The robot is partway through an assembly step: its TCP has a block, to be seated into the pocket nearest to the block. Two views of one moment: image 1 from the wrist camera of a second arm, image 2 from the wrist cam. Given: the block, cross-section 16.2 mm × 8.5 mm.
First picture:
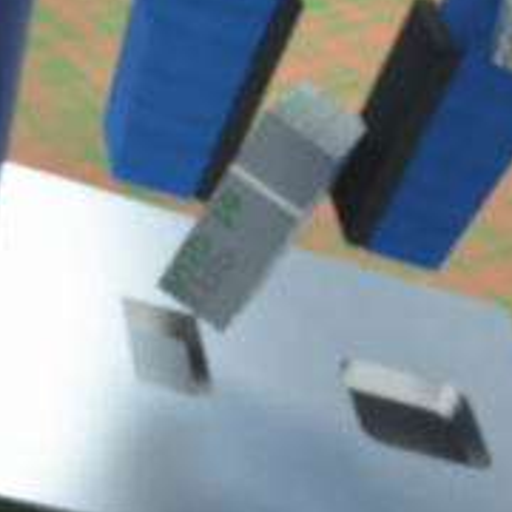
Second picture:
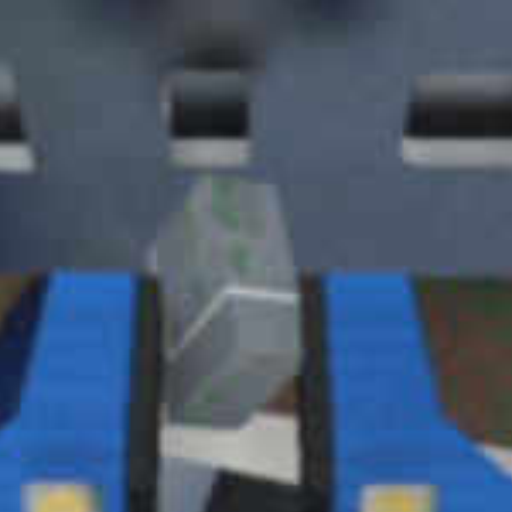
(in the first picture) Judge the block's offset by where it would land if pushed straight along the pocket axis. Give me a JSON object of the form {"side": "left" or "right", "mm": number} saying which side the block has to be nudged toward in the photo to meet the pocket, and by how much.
{"side": "left", "mm": 1.5}
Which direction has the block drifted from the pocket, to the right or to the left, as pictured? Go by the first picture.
It has drifted to the right.
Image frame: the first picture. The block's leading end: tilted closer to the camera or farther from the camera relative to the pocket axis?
Closer
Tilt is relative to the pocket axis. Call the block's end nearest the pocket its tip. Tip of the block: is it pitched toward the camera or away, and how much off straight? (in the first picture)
Toward, 5°
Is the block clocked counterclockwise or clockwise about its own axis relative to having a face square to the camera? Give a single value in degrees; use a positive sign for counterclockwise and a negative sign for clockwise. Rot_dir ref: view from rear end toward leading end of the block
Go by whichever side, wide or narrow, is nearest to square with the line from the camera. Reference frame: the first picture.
-4
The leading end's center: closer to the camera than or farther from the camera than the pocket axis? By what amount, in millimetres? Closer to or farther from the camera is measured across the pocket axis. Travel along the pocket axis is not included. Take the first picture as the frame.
Closer, 4.4 mm
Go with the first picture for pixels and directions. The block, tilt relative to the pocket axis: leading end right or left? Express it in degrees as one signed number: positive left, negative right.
+8
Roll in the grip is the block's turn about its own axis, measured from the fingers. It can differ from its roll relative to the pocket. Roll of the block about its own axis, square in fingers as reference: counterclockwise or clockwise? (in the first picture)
Clockwise
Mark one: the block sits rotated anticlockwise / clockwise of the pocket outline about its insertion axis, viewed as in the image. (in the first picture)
clockwise
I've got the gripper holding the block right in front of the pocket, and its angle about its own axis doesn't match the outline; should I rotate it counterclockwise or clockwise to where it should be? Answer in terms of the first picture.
Rotate it 27° counterclockwise.
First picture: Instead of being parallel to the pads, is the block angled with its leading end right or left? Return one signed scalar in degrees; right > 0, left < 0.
-10
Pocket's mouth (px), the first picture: (167, 347)
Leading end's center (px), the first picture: (208, 288)
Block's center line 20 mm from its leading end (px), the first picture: (313, 129)
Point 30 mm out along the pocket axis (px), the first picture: (276, 105)
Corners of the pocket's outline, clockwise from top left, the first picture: (119, 294), (196, 315), (217, 402), (135, 381)
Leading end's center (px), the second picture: (206, 221)
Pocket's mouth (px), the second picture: (208, 120)
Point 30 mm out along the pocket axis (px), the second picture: (204, 358)
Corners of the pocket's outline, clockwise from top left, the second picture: (163, 70), (251, 71), (249, 165), (169, 165)
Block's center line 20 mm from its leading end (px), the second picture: (236, 379)
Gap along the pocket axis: 10.7 mm
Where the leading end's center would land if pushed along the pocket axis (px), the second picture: (208, 145)
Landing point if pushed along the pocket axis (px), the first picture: (171, 370)
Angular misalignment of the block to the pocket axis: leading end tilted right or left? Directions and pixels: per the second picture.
Left
